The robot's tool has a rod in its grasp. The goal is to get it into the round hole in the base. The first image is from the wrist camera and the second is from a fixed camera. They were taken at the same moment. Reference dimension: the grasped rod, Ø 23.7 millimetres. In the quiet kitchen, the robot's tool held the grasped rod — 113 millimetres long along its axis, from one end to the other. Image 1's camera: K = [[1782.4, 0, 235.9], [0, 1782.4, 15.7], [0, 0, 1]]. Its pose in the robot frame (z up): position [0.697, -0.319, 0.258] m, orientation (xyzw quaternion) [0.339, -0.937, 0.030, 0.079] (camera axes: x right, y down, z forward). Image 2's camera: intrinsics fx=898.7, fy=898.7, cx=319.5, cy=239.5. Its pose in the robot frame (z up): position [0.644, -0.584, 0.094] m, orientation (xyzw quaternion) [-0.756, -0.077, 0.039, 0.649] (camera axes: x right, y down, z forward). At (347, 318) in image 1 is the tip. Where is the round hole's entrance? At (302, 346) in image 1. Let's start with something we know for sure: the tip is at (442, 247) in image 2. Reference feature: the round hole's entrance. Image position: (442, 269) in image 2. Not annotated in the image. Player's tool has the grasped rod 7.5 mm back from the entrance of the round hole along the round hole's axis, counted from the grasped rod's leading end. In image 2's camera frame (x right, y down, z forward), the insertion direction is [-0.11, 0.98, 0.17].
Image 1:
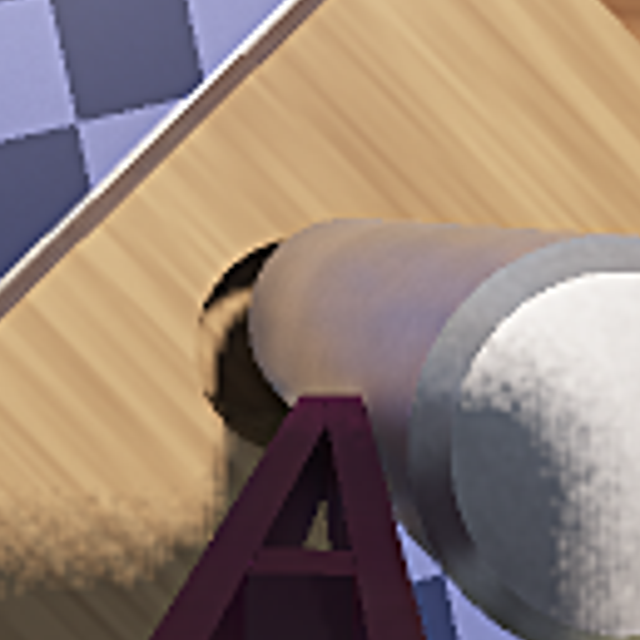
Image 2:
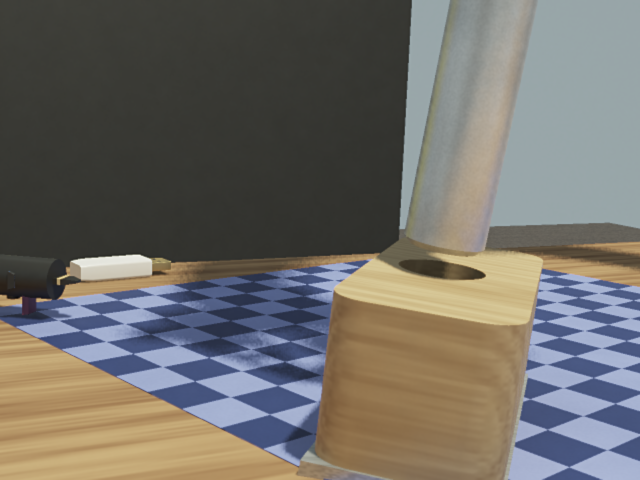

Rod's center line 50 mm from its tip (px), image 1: (422, 354)
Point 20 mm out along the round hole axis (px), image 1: (330, 370)
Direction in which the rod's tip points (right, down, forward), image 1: [-0.07, 0.10, 0.99]
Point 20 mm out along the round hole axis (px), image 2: (451, 203)
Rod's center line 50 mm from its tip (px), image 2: (478, 75)
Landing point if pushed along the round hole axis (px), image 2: (439, 272)
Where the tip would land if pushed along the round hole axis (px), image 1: (335, 311)

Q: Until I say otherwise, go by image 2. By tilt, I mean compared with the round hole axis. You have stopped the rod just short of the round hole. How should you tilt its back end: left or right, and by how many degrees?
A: Left, 4°

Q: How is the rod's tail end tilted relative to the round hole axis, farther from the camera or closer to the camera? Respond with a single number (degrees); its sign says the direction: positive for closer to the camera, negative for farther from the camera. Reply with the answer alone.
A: +1

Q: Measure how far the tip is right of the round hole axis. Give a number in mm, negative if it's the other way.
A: -1

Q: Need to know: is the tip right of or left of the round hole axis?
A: Left

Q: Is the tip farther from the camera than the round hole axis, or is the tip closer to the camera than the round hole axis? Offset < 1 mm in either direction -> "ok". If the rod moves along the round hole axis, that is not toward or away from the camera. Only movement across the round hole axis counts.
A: Closer

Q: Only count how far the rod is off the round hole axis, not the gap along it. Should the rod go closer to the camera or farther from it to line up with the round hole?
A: Farther
